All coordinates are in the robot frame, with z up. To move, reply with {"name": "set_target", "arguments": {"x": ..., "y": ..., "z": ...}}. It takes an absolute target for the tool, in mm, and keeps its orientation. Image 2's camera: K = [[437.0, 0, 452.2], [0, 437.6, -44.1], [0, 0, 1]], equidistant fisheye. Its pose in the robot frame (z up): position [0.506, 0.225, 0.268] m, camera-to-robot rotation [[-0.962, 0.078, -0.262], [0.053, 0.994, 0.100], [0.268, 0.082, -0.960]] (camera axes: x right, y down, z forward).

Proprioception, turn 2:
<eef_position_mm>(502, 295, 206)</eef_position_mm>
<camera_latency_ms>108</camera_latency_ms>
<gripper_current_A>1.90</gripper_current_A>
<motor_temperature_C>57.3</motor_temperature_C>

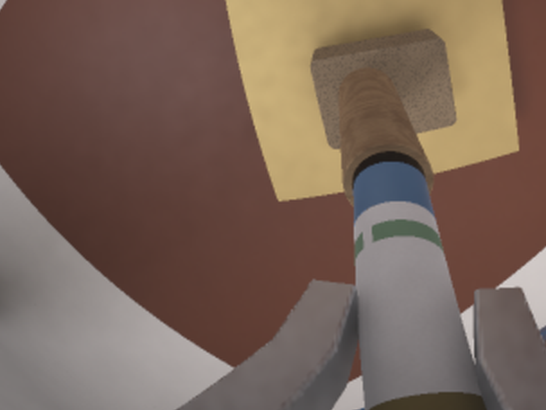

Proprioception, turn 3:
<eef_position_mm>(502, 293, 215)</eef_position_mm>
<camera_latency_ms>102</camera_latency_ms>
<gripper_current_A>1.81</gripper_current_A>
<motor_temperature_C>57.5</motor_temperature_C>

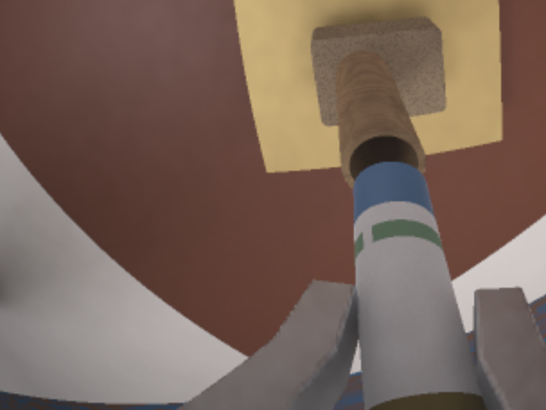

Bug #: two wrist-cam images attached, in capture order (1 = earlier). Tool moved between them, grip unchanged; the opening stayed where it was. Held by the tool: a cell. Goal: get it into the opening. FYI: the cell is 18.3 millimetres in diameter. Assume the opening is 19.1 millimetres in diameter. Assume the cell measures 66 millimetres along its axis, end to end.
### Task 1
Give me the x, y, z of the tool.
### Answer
(502, 293, 215)

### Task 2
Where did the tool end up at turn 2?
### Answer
(502, 295, 206)

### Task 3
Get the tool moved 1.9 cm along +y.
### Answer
{"name": "set_target", "arguments": {"x": 502, "y": 312, "z": 215}}
